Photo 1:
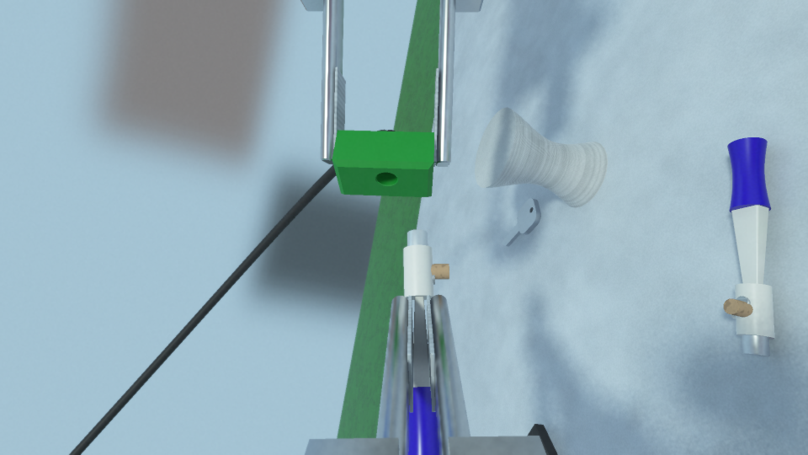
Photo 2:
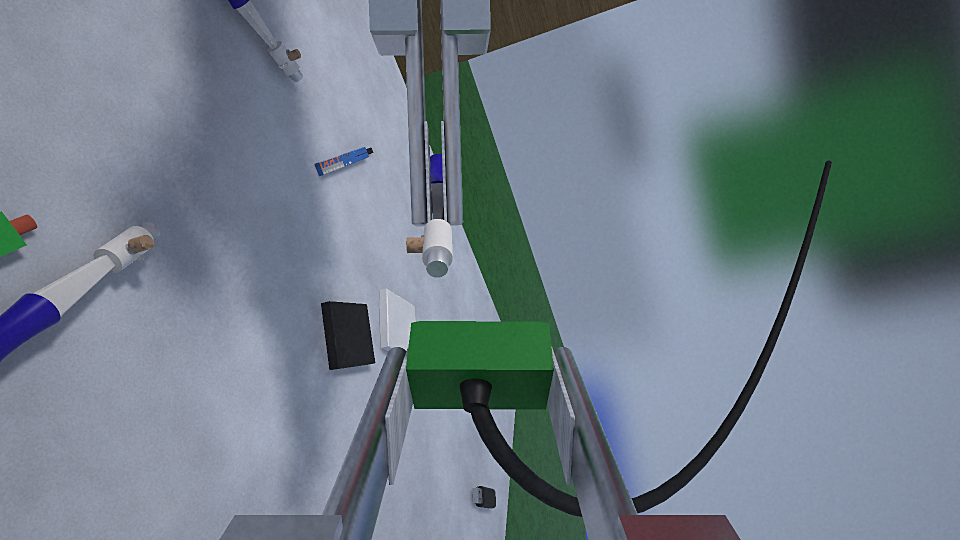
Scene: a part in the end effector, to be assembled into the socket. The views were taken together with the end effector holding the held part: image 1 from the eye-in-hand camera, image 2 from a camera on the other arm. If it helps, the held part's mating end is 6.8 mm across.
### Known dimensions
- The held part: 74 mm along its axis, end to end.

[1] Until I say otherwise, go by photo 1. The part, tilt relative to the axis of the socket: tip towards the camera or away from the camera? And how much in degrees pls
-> 12 degrees towards
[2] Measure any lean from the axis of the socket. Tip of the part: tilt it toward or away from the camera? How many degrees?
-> Away, 12°
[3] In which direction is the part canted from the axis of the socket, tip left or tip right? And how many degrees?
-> 5 degrees left
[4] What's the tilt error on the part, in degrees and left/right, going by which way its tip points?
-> 5° left
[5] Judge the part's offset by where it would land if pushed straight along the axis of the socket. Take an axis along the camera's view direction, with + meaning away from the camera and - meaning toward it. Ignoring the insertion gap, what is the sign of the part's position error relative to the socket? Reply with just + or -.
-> -
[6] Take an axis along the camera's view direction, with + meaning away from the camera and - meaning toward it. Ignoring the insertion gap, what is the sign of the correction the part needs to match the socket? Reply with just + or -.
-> +
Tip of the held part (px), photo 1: [417, 232]
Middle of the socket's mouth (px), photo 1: [386, 179]
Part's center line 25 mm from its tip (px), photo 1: [419, 306]
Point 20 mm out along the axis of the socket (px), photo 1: [382, 225]
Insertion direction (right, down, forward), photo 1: [0.05, -0.86, 0.51]
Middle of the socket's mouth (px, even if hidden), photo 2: [476, 335]
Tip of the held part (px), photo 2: [437, 269]
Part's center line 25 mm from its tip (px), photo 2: [437, 226]
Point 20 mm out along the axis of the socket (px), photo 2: [477, 280]
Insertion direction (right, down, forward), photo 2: [-0.01, 0.75, -0.66]
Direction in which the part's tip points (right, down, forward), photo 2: [0.06, 0.59, -0.80]
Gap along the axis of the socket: 23.2 mm
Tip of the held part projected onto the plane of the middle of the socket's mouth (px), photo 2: [432, 331]
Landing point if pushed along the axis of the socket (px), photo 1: [419, 177]
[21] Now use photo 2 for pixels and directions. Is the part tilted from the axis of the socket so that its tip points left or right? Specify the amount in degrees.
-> 3 degrees right
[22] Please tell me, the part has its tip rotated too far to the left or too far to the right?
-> Too far to the right.
